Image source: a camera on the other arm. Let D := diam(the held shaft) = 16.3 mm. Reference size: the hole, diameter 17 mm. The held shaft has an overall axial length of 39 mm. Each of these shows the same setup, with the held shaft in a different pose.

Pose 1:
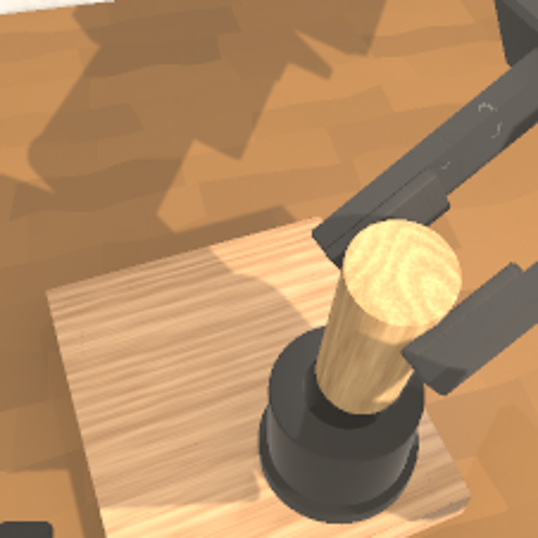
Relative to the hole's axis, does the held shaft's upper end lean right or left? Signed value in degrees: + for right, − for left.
4
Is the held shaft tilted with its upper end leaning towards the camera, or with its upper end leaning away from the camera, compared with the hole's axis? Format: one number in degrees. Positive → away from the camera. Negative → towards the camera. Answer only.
-10
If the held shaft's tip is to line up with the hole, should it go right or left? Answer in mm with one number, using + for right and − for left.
-1.8
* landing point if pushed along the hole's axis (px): (356, 389)

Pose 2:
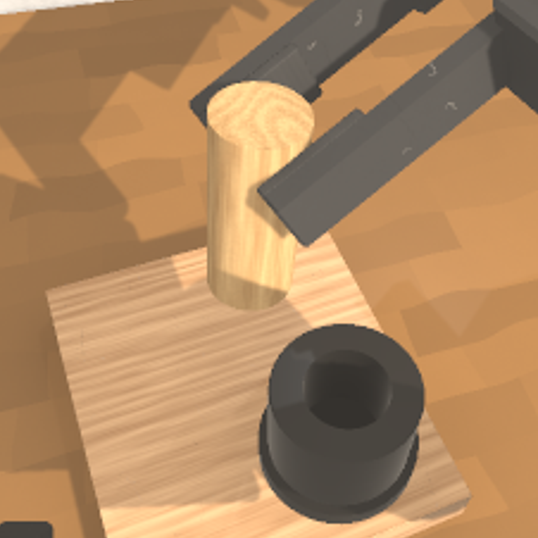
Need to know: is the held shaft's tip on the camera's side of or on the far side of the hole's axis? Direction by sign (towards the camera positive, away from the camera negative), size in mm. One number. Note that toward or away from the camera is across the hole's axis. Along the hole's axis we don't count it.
-17.5
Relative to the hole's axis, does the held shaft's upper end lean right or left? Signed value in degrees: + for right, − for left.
3
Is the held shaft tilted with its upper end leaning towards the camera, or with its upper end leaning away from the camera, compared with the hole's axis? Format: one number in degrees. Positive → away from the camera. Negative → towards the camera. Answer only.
2
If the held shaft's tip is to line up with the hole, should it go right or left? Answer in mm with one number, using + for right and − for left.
19.7
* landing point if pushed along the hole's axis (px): (250, 306)

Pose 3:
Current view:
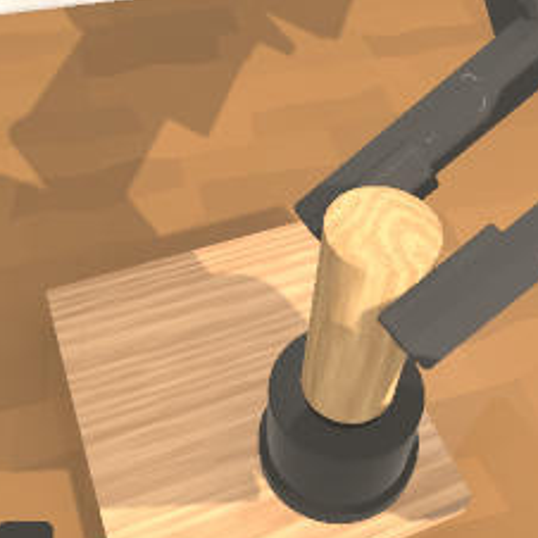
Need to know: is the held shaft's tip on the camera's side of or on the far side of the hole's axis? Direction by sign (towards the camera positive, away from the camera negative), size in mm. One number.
4.5
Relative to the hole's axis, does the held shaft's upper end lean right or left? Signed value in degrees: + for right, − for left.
2
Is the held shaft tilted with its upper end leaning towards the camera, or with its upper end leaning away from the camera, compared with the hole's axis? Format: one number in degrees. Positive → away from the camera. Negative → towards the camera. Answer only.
2
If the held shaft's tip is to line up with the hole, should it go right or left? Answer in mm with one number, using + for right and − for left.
0.1
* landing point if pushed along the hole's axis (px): (343, 409)

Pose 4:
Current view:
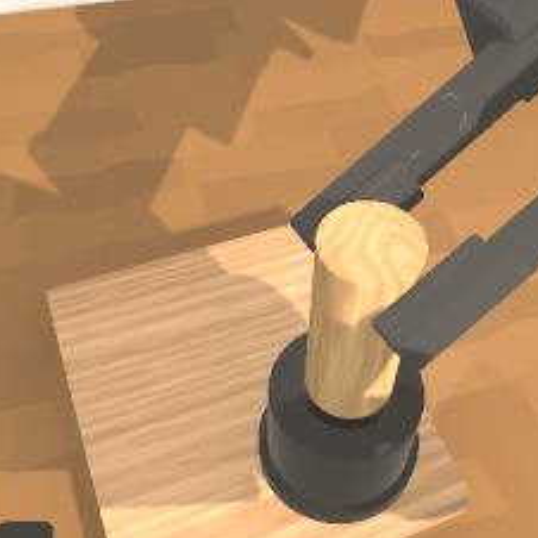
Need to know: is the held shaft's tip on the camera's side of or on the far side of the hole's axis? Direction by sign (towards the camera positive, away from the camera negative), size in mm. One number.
0.0
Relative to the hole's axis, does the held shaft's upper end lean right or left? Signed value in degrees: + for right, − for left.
0
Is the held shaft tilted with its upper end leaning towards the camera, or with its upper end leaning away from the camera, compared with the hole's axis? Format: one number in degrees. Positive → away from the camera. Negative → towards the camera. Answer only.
0
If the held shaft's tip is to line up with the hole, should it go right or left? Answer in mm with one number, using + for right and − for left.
0.0
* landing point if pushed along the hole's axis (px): (347, 388)

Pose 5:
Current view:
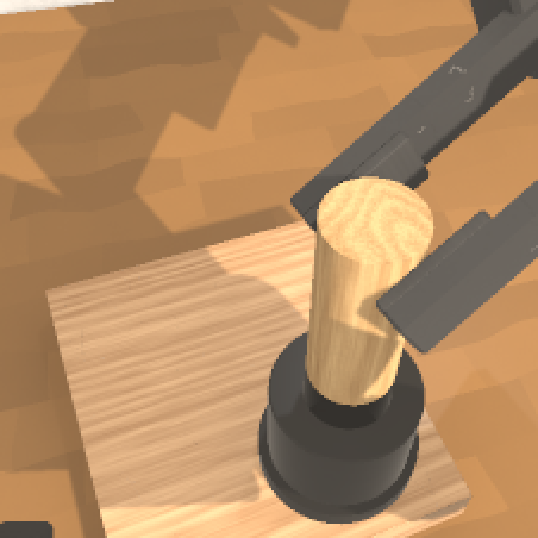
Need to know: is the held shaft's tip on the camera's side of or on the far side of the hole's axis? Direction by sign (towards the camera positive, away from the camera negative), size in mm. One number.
0.0
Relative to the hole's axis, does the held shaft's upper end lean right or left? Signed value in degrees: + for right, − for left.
0
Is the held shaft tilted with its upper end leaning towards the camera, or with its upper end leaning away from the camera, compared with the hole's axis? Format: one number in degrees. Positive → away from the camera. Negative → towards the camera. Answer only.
0
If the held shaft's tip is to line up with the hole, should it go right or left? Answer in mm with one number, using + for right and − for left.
0.0
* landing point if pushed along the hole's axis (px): (347, 388)
